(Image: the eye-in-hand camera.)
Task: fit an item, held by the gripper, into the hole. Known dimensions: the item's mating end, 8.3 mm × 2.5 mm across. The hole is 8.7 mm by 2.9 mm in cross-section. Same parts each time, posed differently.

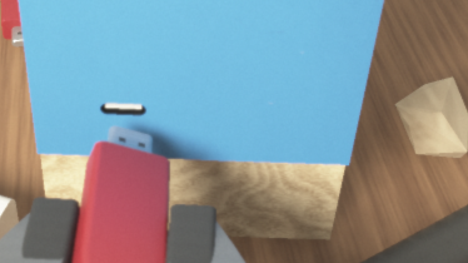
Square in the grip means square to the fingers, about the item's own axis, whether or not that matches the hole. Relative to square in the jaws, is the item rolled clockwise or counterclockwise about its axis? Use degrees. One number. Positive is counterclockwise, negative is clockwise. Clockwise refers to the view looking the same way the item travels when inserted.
-20
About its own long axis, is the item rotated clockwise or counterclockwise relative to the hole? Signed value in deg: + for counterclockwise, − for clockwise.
-20
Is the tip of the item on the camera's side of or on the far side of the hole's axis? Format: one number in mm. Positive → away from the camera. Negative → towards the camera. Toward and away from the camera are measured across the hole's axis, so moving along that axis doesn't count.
+1.4
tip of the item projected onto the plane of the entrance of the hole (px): [132, 116]
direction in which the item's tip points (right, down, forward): [-0.03, -0.63, 0.78]

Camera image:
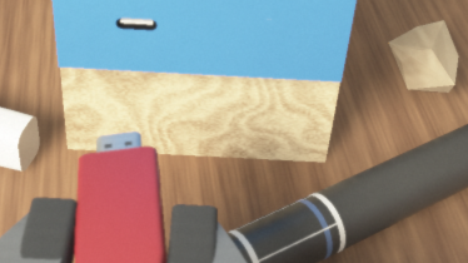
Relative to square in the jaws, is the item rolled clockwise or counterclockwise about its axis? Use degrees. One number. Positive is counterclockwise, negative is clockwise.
+7
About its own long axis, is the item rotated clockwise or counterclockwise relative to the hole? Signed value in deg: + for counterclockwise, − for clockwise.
+7
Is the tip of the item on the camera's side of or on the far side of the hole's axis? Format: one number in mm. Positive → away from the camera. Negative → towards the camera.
+5.0
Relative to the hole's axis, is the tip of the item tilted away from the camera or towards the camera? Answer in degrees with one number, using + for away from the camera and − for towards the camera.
+4
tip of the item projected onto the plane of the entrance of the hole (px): [134, 43]
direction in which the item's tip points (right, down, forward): [-0.12, -0.59, 0.80]

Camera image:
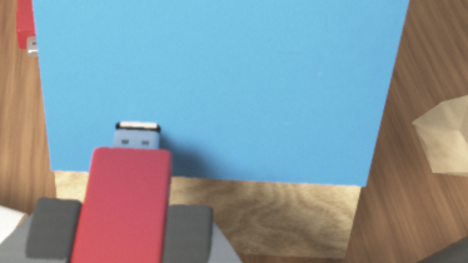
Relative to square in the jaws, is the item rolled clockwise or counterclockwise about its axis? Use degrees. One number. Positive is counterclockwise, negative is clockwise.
0
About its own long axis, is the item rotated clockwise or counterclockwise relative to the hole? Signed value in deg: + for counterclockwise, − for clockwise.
0
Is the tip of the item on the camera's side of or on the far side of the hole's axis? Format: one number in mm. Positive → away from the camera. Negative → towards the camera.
0.0
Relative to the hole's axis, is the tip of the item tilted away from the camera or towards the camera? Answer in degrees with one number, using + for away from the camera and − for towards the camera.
0
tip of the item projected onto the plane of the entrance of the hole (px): [138, 127]
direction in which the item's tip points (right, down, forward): [0.02, -0.63, 0.78]

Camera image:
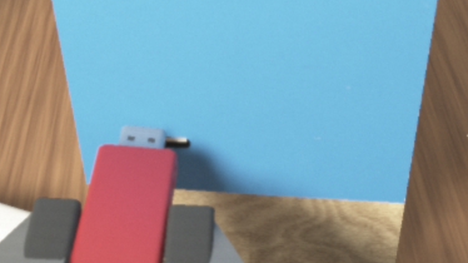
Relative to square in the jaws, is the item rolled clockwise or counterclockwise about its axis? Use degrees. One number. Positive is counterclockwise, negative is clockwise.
0
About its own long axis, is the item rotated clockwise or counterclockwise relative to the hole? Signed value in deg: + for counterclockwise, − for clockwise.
-5
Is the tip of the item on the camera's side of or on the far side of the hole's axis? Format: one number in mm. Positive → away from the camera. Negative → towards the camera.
-1.8
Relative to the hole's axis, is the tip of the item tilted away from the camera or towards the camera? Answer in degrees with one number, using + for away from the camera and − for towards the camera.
-3
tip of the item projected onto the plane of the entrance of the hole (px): [144, 129]
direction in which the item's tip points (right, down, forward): [0.08, -0.67, 0.74]

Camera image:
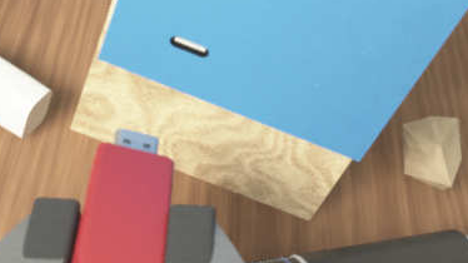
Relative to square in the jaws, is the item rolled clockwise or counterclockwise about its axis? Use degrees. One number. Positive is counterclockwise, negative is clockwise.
-15
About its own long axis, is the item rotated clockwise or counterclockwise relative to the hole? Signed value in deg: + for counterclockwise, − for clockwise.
+2
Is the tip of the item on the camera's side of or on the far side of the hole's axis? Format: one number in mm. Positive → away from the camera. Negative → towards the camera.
+2.5
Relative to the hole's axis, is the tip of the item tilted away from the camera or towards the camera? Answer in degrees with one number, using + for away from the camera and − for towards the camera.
+4
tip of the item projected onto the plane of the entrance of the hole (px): [169, 49]
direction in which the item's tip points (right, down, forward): [0.02, -0.61, 0.79]

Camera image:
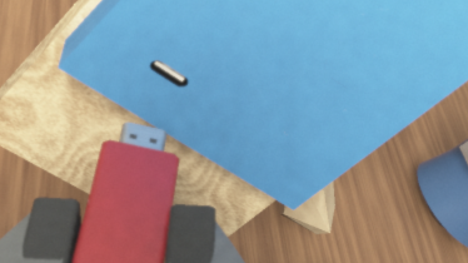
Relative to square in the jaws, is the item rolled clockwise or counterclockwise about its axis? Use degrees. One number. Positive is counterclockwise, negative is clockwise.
-10
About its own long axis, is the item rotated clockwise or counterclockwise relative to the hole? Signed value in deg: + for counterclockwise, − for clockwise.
+27
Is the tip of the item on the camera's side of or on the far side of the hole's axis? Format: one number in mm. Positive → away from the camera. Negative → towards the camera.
+4.0
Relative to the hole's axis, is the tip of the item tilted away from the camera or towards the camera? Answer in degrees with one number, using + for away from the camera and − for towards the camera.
-5
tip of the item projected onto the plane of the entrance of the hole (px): [149, 87]
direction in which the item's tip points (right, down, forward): [0.08, -0.68, 0.73]

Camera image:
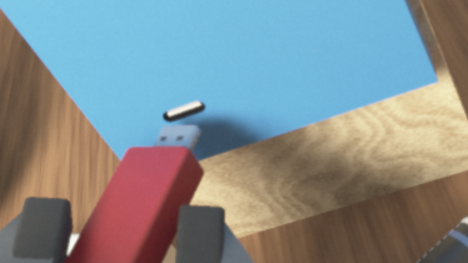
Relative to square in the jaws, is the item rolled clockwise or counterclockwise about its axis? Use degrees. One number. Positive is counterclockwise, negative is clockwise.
+30
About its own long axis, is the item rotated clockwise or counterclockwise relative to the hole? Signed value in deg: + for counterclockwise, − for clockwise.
-1
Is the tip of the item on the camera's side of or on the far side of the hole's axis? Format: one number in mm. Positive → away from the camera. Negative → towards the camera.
0.0
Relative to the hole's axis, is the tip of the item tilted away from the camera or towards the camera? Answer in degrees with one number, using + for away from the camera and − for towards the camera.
-11
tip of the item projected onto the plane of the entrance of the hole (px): [183, 112]
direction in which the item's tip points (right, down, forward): [0.36, -0.70, 0.62]

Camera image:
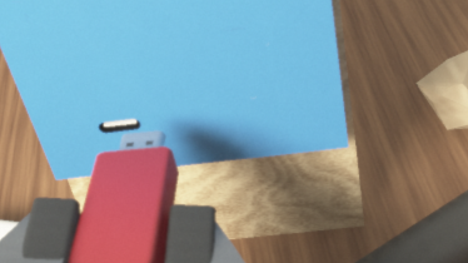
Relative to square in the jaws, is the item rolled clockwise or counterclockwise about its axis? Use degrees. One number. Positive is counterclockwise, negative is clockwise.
+13
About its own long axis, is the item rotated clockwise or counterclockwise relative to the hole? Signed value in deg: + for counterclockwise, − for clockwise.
0
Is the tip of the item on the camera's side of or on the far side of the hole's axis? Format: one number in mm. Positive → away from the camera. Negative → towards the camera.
-7.8
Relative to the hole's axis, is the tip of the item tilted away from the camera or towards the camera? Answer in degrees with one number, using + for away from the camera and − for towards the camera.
-1
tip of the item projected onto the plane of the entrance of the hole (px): [149, 100]
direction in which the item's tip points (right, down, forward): [0.07, -0.61, 0.79]
